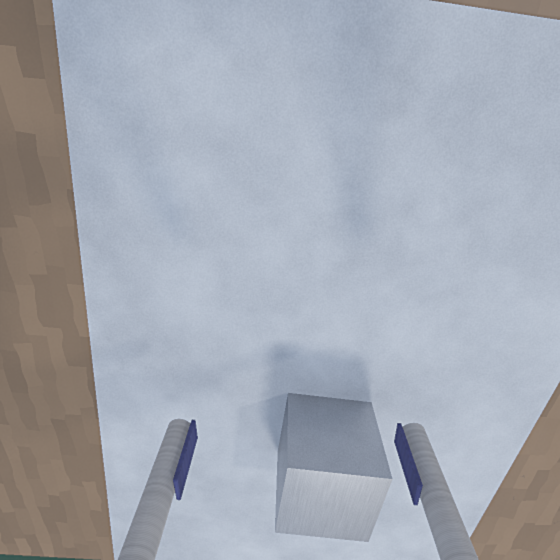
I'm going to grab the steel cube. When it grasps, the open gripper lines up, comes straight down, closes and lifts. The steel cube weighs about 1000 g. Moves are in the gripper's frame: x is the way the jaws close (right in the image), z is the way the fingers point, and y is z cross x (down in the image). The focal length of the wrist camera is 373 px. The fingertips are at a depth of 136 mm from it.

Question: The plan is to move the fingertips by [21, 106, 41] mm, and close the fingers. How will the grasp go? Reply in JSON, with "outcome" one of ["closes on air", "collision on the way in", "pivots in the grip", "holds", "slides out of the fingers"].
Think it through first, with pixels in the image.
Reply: Open fingertips: [265, 505] and [389, 508]
Their height above the table: 31 mm
Way in: clear.
The fingers overlap it by 19 mm from their tips.
They meet a corner or a slope.
That's too steep for friction to hold.
Answer: {"outcome": "slides out of the fingers"}

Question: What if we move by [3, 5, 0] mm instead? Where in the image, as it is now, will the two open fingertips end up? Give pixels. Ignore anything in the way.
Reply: [207, 438] and [402, 442]

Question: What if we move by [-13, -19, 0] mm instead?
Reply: [154, 387] and [363, 390]

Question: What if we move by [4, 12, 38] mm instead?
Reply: [227, 383] and [380, 385]

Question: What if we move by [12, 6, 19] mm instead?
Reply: [236, 403] and [410, 406]

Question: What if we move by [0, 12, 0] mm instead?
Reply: [199, 450] and [390, 454]

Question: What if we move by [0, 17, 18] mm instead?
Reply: [210, 424] and [379, 427]

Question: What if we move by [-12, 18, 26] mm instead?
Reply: [186, 410] and [346, 413]
